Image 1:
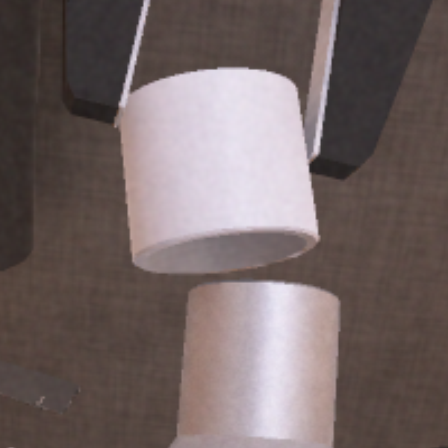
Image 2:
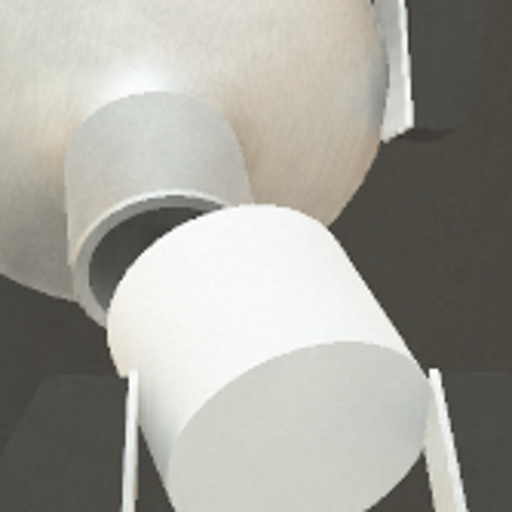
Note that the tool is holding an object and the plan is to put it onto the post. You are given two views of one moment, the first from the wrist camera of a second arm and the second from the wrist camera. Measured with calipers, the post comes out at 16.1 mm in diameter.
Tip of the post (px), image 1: (264, 296)
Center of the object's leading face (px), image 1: (226, 253)
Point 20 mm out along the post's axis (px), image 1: (274, 121)
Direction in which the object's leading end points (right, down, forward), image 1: [0.10, 0.93, -0.35]
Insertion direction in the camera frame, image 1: [-0.09, 0.92, -0.38]
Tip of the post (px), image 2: (169, 271)
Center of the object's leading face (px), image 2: (228, 306)
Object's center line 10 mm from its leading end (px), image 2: (270, 386)
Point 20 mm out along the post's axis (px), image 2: (195, 441)
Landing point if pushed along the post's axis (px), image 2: (222, 273)
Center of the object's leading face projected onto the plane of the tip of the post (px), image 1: (223, 293)

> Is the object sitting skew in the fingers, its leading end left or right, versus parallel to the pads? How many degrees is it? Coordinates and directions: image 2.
16.8° left

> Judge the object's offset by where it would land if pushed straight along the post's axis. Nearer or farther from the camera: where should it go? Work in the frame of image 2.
nearer

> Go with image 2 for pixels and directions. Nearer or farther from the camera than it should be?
farther

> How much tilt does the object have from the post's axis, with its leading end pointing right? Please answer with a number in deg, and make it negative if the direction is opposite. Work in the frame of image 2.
-10.7

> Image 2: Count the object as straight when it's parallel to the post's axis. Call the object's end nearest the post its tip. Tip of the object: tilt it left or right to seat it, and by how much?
Right by 10.7°
